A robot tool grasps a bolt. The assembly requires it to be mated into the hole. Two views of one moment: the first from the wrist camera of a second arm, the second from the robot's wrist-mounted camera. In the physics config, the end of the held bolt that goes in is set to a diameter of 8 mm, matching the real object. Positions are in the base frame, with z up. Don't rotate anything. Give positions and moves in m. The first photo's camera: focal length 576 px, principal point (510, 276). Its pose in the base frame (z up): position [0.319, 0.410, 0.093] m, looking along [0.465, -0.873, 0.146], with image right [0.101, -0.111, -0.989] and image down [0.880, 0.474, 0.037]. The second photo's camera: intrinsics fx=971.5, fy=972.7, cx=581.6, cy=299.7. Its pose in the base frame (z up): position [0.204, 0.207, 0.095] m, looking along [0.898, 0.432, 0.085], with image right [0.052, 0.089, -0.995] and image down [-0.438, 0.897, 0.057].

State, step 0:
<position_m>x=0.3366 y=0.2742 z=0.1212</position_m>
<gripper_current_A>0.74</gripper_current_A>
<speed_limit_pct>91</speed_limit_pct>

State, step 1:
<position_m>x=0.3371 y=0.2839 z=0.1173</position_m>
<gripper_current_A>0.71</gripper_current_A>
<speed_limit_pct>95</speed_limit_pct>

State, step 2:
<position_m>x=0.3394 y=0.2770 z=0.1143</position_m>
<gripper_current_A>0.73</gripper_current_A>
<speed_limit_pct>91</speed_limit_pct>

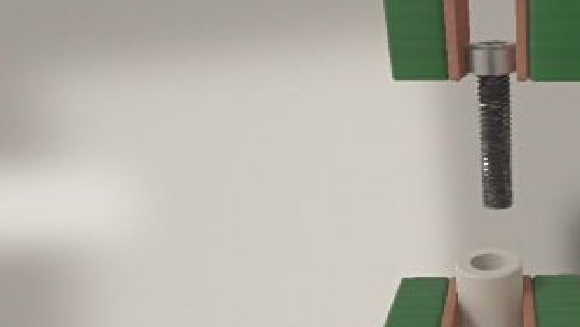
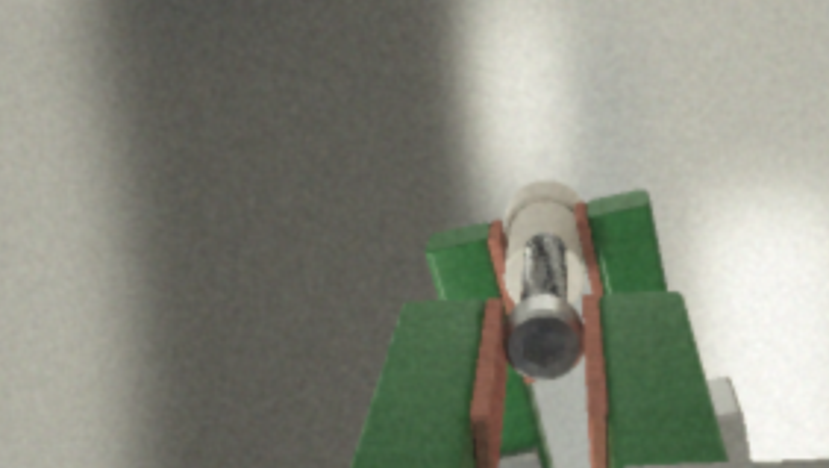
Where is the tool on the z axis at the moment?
0.1143
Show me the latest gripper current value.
0.73 A
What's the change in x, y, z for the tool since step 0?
x=0.0028 y=0.0028 z=-0.0069
